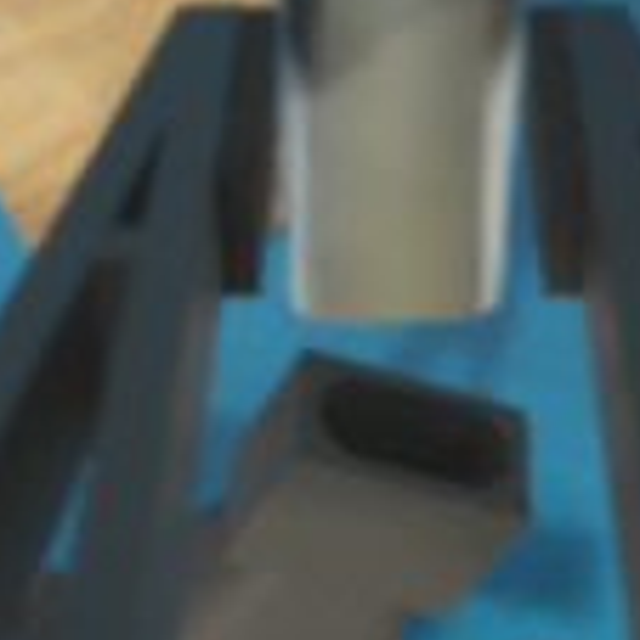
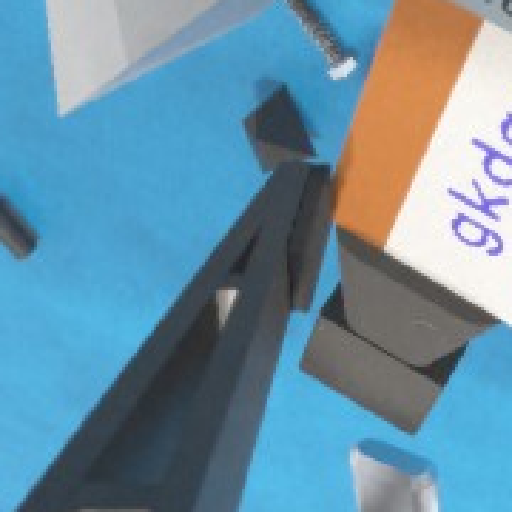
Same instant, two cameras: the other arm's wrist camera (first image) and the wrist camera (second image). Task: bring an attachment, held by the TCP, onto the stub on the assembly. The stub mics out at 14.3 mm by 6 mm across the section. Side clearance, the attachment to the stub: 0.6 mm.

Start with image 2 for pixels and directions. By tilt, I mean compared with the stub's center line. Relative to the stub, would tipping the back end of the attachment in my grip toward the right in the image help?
No
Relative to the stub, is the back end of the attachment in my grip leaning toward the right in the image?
Yes
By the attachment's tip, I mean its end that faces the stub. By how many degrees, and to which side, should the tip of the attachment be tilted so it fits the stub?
18° to the right
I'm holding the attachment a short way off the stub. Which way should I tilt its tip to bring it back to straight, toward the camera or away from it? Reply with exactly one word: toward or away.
toward
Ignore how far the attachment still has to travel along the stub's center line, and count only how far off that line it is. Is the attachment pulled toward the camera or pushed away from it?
pushed
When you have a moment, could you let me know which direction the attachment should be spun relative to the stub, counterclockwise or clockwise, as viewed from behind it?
Clockwise
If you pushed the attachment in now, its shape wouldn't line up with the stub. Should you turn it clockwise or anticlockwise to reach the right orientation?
Turn it clockwise.
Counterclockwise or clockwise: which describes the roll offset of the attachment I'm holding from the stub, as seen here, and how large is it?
Counterclockwise, 4°.
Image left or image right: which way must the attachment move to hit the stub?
Image right
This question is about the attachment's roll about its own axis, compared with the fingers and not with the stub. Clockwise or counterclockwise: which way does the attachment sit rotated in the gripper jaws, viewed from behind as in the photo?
Clockwise
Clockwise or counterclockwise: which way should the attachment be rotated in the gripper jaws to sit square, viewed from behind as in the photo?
Counterclockwise
